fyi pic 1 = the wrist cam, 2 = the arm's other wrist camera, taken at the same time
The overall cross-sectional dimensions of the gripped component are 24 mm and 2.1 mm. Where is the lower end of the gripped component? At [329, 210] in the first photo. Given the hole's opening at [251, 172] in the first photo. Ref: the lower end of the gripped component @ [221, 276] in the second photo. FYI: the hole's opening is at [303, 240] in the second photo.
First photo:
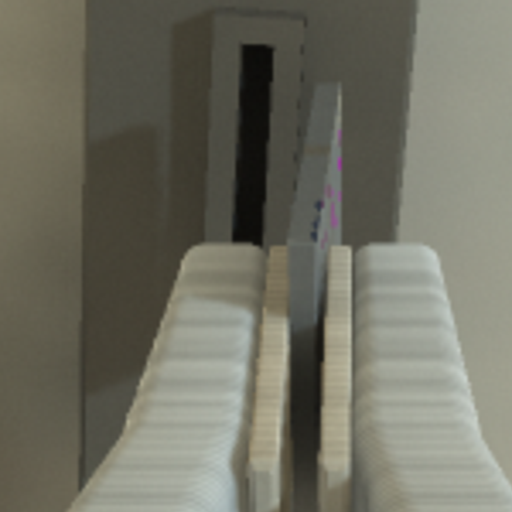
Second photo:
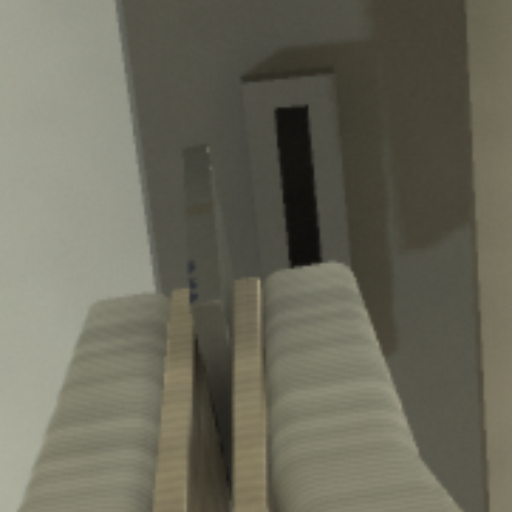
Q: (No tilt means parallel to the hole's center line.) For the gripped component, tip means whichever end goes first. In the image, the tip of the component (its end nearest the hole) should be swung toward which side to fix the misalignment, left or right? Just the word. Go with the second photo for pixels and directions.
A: right
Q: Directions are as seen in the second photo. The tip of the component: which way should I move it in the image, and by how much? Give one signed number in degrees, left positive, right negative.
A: -2°
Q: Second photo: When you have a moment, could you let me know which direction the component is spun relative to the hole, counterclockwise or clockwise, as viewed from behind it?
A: Counterclockwise
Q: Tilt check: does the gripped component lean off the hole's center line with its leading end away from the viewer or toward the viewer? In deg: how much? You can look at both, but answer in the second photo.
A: 0°
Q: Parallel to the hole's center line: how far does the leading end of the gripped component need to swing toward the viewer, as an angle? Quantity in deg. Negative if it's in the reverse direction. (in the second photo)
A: 0
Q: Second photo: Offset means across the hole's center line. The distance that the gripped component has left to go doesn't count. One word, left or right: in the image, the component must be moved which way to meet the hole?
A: right
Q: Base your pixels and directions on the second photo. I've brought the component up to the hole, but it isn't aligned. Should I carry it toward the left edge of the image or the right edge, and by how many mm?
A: The right edge, 7 mm
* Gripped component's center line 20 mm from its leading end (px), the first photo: [314, 315]
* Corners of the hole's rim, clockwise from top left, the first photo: [241, 43], [274, 45], [260, 294], [229, 292]
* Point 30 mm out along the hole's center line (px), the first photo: [230, 326]
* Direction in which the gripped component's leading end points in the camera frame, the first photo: [0.04, -0.42, 0.91]
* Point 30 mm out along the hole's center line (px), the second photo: [320, 397]
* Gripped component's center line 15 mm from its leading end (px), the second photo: [228, 353]
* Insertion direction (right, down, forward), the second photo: [0.00, -0.41, 0.91]
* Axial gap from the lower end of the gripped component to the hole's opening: 7 mm
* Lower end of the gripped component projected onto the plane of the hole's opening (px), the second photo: [222, 246]
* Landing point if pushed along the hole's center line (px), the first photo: [330, 179]
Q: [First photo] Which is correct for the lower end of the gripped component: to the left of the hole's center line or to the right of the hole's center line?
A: Right
